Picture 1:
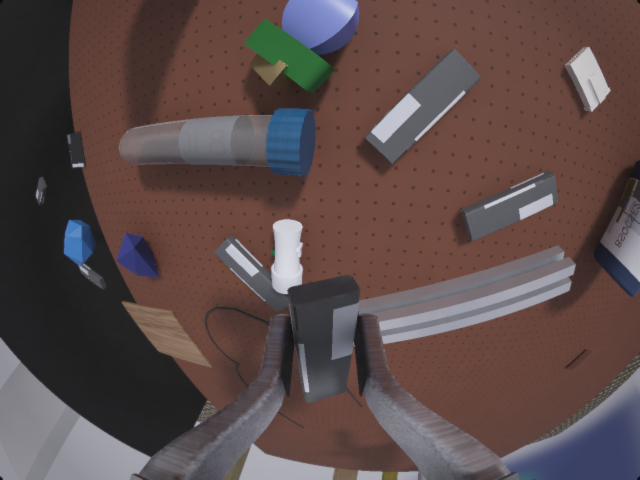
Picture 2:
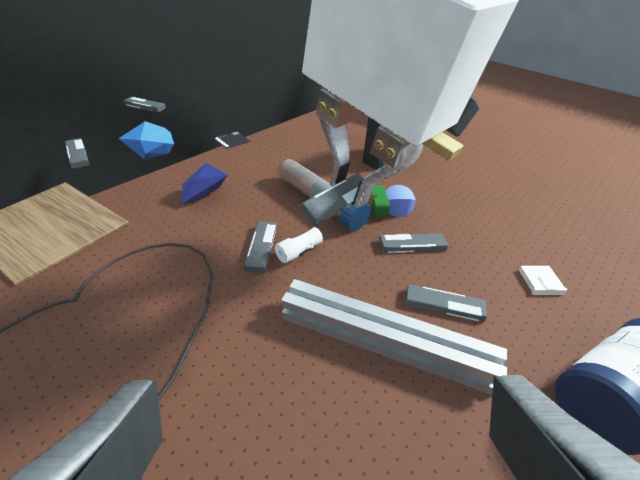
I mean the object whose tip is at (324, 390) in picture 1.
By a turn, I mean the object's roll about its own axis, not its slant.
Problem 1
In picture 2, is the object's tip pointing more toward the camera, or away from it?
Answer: toward
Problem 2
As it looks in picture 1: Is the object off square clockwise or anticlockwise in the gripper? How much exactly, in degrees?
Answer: 18 degrees anticlockwise
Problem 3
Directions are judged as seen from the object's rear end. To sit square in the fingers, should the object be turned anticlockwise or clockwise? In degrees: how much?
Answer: 18 degrees clockwise
